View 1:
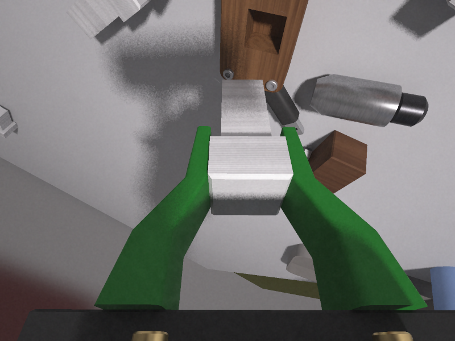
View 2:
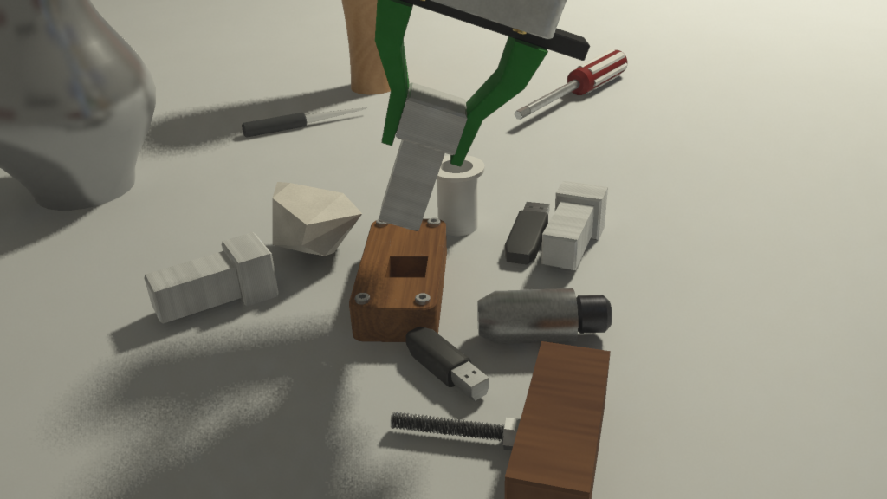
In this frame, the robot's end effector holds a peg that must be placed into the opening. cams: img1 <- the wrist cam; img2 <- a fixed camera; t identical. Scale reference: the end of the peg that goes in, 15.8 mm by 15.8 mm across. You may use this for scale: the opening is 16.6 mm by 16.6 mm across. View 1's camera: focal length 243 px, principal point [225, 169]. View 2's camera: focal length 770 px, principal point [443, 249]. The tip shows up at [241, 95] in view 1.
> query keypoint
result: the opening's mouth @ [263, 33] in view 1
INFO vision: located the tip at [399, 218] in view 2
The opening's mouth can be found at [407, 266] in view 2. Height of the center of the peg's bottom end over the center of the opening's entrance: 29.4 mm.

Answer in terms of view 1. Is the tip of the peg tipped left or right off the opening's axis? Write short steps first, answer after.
Tip at [241, 95]
50 mm back along its center line: [247, 198]
If it were straight, that would be at [192, 196]
The difference has a component of 48.0 px right
At about 3.3 px/mm, that's 48.0 / 3.3 = 14.5 mm
Its rear end leans asin(14.5 / 50) = 17° that way, so its tip points left
=> left
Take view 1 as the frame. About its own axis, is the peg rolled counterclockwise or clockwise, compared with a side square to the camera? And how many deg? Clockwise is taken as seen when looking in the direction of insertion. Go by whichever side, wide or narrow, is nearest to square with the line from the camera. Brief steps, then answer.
Across its tip, its midline runs from [224, 95] to [257, 95]
Square to the camera, that would run from [224, 96] to [257, 93]
So it's rolled about 6° clockwise
=> 6° clockwise
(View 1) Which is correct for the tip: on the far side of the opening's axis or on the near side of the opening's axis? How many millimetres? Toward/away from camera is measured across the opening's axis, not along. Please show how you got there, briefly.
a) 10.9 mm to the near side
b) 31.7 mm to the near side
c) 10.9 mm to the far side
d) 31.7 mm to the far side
View 1: tip at [241, 95], opening at [263, 33]
View 2: tip at [399, 218], opening at [407, 266]
Let g be the gap along the axis, d the offset away from view 1's camera, and s the offset to the right in view 1
s ≈ 3.1 mm
In view 1 it looks 23.8 mm out along the axis: 0.49 g + 0.87 d - 0.02 s = 23.8
In view 2 it looks 18.9 mm out along the axis: 0.85 g - 0.49 d - 0.22 s = 18.9
Solving: g = 29.3 mm, d = 10.9 mm
=> c
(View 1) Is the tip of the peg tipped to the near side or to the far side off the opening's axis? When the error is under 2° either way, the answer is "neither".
far side
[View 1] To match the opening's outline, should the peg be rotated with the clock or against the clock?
with
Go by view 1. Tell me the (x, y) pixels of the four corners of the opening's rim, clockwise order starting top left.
[248, 8], [287, 16], [278, 55], [244, 46]
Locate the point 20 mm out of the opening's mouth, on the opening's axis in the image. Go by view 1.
[251, 57]
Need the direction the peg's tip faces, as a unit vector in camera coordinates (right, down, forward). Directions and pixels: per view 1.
[0.00, -0.79, 0.61]
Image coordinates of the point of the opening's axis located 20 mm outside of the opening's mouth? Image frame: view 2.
[404, 225]
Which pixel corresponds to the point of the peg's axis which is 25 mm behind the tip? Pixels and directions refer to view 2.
[418, 160]
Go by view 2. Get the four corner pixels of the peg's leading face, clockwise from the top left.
[383, 206], [417, 216], [415, 231], [380, 221]
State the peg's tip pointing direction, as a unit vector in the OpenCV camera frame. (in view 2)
[-0.30, 0.85, 0.43]
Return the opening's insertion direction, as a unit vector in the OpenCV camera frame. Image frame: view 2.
[0.03, 0.86, 0.52]
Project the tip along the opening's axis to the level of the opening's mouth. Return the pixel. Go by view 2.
[403, 281]
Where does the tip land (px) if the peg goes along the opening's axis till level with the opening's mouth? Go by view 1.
[259, 56]
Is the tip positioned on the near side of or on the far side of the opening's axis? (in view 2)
near side
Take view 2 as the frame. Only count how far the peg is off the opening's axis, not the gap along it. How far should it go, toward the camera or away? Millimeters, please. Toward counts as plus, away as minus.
-11.2 mm
